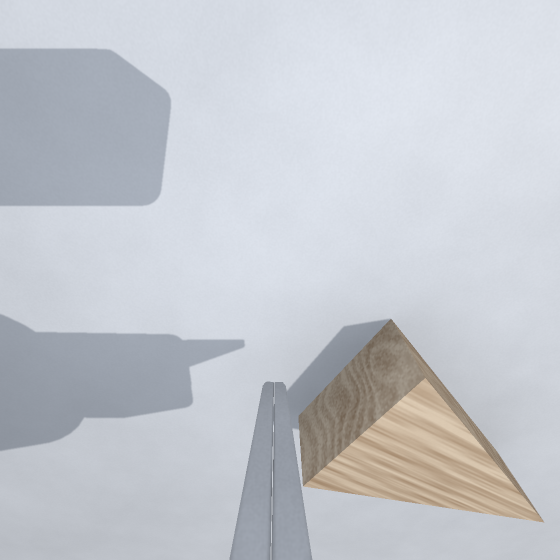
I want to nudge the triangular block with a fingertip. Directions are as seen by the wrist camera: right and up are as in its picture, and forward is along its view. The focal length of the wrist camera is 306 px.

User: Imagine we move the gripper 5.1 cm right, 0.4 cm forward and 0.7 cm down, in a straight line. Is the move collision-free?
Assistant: No.

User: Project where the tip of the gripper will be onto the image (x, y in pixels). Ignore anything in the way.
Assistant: (426, 401)

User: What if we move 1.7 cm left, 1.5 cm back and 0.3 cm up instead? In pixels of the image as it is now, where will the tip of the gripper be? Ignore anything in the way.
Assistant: (211, 392)

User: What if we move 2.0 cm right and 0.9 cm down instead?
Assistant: (336, 411)

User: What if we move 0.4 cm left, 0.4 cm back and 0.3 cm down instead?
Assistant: (260, 399)

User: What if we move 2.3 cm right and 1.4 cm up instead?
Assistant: (345, 343)
